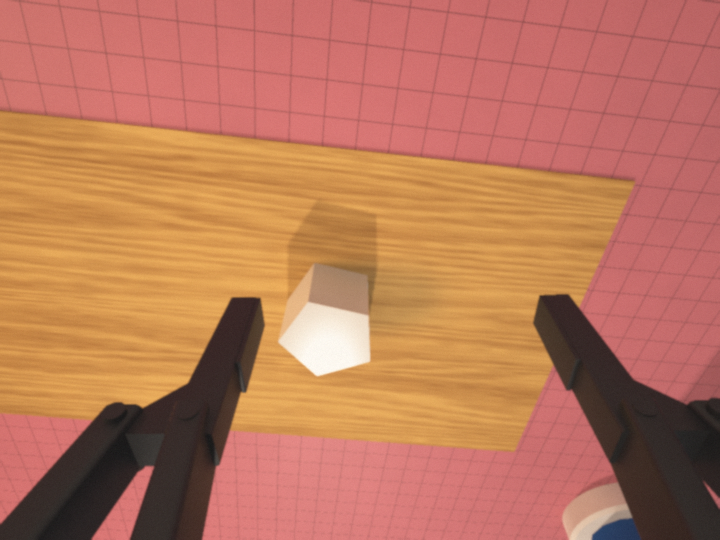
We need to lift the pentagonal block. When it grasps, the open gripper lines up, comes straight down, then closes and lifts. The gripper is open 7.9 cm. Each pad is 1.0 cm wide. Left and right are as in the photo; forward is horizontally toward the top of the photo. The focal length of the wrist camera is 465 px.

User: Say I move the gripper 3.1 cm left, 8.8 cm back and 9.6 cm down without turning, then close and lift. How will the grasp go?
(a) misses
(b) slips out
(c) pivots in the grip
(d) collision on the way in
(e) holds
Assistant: e

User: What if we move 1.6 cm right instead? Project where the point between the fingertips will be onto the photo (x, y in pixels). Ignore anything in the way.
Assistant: (455, 310)

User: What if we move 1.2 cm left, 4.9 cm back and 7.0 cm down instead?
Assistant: (358, 304)

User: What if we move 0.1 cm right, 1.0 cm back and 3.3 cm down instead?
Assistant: (395, 276)

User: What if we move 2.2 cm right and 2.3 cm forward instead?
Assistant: (487, 238)
